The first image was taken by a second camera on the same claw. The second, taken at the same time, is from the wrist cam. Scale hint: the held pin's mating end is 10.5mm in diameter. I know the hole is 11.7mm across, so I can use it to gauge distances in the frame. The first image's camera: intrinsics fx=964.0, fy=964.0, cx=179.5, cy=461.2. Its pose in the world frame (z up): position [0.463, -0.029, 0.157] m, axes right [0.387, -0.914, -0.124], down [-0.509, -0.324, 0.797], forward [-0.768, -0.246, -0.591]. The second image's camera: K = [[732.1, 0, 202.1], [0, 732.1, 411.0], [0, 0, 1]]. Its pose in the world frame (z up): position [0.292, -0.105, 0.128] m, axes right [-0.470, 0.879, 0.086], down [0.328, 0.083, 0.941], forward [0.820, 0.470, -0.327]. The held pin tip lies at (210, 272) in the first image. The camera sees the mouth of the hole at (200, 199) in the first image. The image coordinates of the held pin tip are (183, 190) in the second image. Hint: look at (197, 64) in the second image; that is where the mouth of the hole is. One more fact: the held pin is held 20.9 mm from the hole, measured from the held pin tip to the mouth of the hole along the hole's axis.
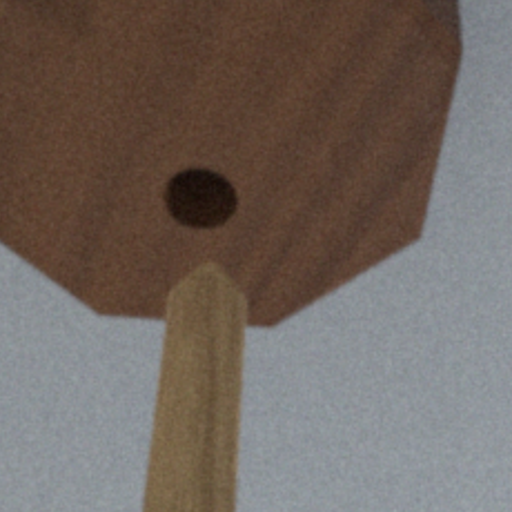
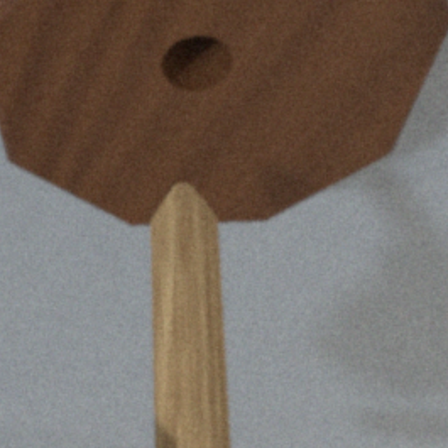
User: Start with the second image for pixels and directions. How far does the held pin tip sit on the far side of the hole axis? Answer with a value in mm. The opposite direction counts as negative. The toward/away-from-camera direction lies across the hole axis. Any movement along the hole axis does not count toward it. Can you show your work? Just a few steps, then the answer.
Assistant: The second image: tip at (183, 190), hole at (197, 64)
The first image: tip at (210, 272), hole at (200, 199)
Let g be the gap along the axis, d the offset away from the second image's camera, and s the offset to the right in the second image
s ≈ -4.3 mm
In the second image it looks 17.6 mm out along the axis: 0.71 g + 0.7 d + 0.02 s = 17.6
In the first image it looks 9.2 mm out along the axis: 0.62 g - 0.75 d + 0.21 s = 9.2
Solving: g = 21.0 mm, d = 3.9 mm
Answer: 3.9
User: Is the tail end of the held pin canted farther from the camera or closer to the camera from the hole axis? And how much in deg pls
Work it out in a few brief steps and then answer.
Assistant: Tip at (183, 190)
30 mm back along its center line: (189, 365)
If it were straight, that would be at (199, 365)
The difference has a component of 0.6 px closer to the camera
At about 2.68 px/mm, that's 0.6 / 2.68 = 0.2 mm
Its tail end leans asin(0.2 / 30) = 0° that way
Answer: 0 deg
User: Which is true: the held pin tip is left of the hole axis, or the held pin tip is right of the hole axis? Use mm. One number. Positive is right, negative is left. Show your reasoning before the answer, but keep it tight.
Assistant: Tip at (183, 190), hole at (197, 64)
Gap along the axis ≈ 20.9 mm
Pushed straight in, it lands at (173, 85)
Its miss has a component of 25.8 px left
Scale that way ≈ 6.06 px/mm
Offset = 25.8 / 6.06 = 4.3 mm
Answer: -4.3
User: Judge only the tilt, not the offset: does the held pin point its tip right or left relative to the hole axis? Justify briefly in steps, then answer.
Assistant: Tip at (183, 190)
30 mm back along its center line: (189, 365)
If it were straight, that would be at (199, 365)
The difference has a component of 9.2 px left
At about 6.91 px/mm, that's 9.2 / 6.91 = 1.3 mm
Its tail end leans asin(1.3 / 30) = 2° that way, so its tip points right
Answer: right
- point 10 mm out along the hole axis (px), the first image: (192, 242)
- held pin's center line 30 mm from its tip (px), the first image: (194, 445)
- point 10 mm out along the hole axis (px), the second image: (202, 114)
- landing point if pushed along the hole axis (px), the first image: (224, 177)
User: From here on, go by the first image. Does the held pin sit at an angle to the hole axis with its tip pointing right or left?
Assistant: left
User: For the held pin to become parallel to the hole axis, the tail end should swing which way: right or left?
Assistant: left
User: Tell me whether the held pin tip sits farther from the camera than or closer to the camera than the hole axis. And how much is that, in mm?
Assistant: closer, 4.9 mm
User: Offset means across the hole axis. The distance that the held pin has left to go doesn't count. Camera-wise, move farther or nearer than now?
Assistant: Farther
